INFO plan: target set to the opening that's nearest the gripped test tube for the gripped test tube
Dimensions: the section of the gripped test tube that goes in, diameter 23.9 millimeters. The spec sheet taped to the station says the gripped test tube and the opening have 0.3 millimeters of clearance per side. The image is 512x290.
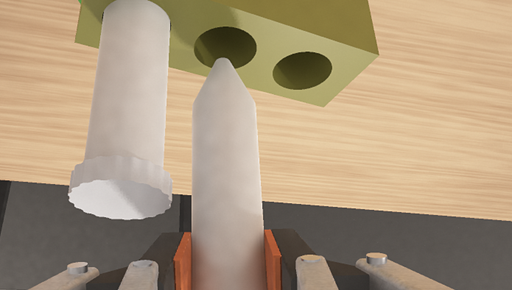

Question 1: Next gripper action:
Move the gripped test tube 1.1 mm right and 5.2 mm to the near side. Then slide it straight in.
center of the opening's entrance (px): [225, 49]
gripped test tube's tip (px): [222, 62]
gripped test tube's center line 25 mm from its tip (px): [224, 115]
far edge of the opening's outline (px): [225, 70]
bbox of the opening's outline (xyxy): [193, 26, 256, 70]
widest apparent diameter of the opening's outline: 63 px
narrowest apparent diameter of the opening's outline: 43 px
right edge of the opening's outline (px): [256, 49]
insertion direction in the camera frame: [-0.02, -0.89, 0.45]
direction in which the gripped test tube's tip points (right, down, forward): [-0.03, -0.90, 0.44]
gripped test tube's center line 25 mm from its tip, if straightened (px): [223, 115]
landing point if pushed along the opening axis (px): [222, 58]
